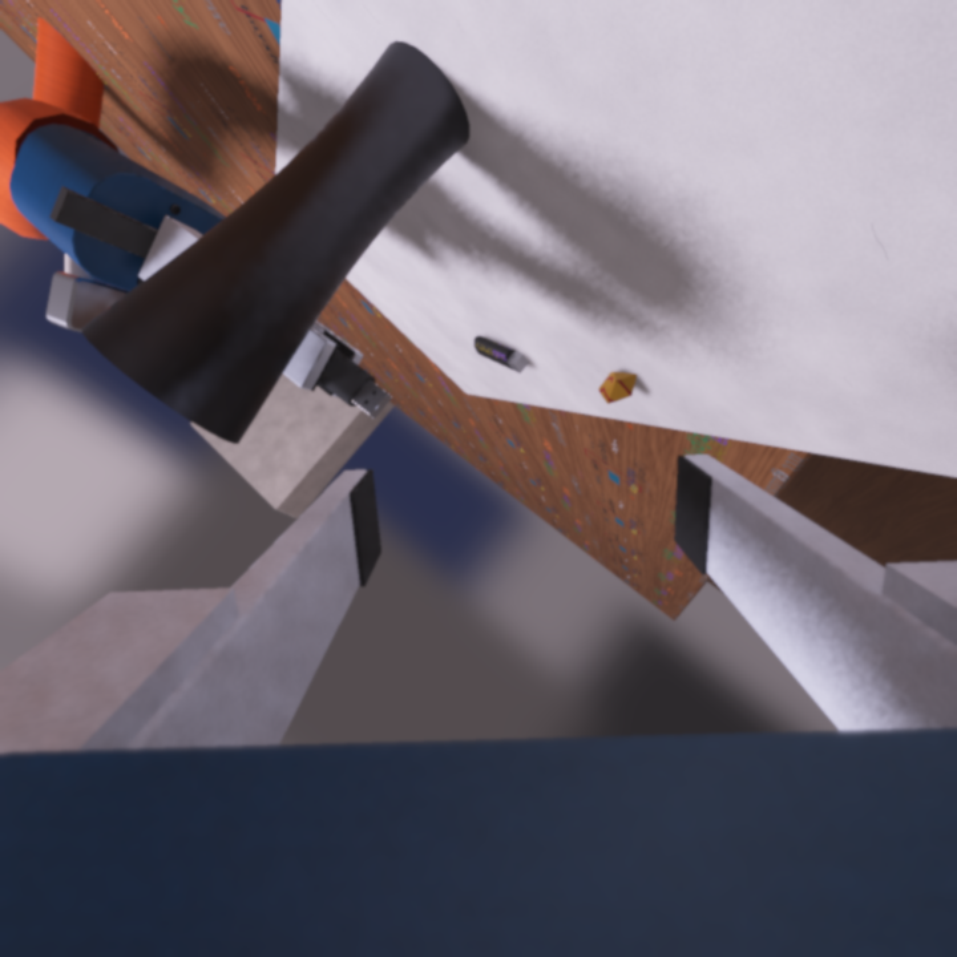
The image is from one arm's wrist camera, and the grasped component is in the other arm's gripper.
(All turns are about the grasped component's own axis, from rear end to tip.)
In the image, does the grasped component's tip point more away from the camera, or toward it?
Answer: toward

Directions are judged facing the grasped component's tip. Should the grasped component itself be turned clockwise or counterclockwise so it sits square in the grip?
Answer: counterclockwise

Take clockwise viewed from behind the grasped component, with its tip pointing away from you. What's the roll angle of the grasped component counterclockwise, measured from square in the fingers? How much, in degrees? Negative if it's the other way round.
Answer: 18

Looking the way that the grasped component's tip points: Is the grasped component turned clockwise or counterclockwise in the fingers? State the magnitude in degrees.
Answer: counterclockwise, 18 degrees
